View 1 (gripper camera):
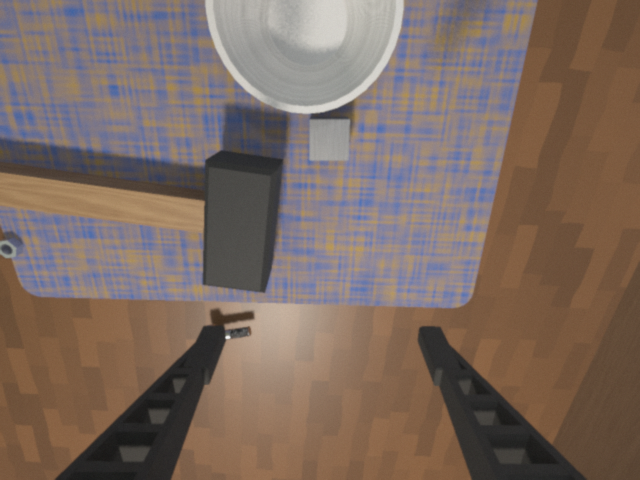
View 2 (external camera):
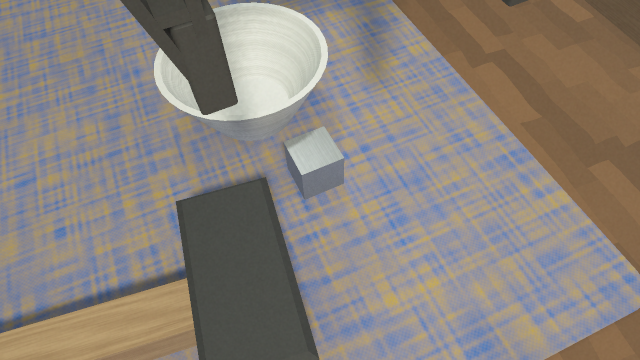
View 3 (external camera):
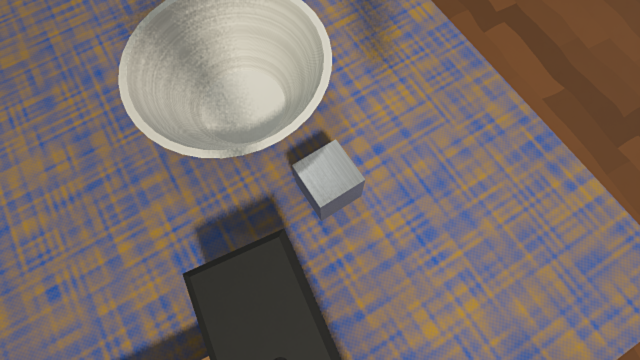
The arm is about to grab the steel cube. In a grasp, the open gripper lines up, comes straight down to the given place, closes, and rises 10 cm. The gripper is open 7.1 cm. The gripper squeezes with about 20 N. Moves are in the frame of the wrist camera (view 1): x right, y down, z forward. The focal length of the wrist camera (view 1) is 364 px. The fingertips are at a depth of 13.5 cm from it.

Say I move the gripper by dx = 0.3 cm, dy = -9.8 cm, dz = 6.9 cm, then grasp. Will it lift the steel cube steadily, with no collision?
No.
